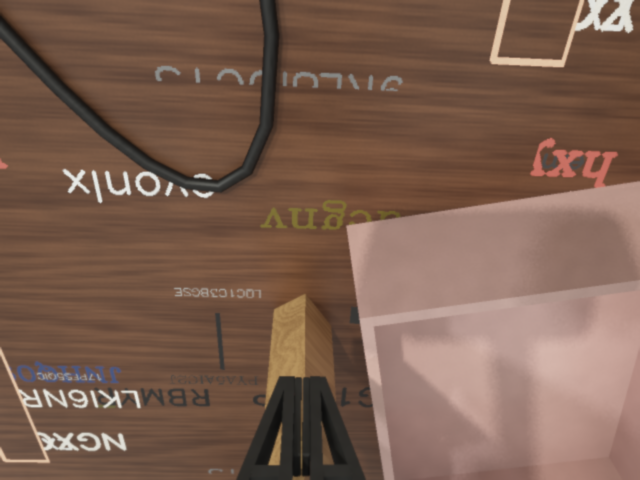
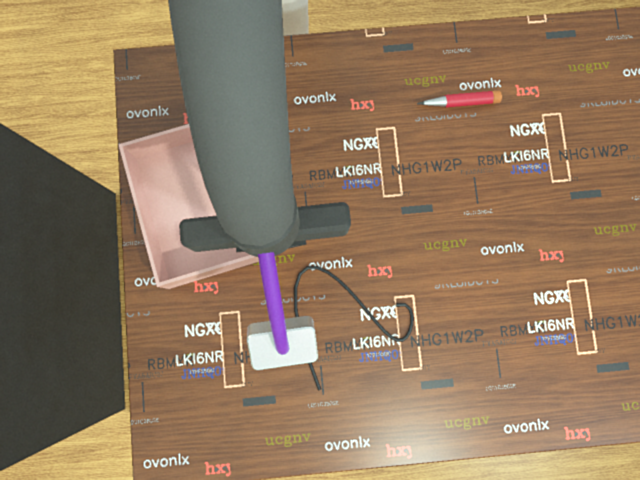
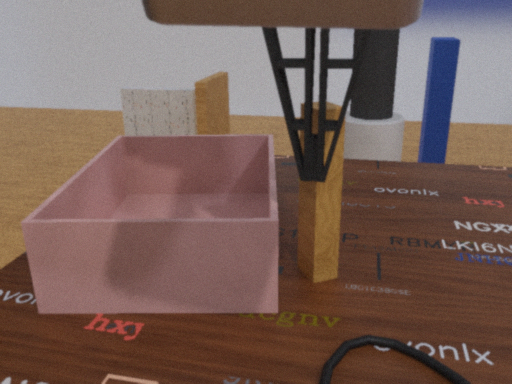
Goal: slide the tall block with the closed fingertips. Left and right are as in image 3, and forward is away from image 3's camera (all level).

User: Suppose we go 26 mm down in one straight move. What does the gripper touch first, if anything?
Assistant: Nothing
